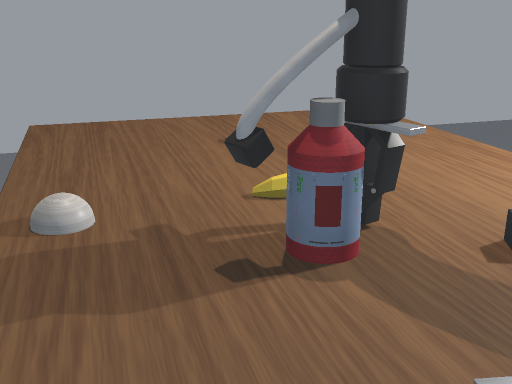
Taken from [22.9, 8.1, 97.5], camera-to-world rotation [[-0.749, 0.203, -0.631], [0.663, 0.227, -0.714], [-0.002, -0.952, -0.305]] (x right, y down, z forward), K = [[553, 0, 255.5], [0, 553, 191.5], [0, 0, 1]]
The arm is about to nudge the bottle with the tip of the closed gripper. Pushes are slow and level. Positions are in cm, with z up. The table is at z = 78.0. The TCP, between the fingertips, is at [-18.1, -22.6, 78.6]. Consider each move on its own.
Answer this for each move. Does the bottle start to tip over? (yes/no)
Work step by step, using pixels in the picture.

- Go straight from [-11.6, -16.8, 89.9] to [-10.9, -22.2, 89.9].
Center of mass: [324, 190]
Path: [379, 119] to [319, 112]
The push is 11.9 cm up, and the edge of the base is 3.2 cm past the center of mass.
Tipping takes table friction over about 0.3, and most tables have more.
Answer: yes

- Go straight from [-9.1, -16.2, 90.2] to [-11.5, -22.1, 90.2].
Center of mass: [324, 190]
Path: [365, 120] to [325, 107]
The push is 12.2 cm up, and the edge of the base is 3.2 cm past the center of mass.
Tipping takes table friction over about 0.3, and most tables have more.
Answer: yes

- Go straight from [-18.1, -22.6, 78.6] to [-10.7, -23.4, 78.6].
Center of mass: [324, 190]
Path: [363, 219] to [304, 236]
The push is 0.6 cm up, and the edge of the base is 3.2 cm past the center of mass.
Tipping takes table friction over about 5.3, and most tables have less.
Answer: no
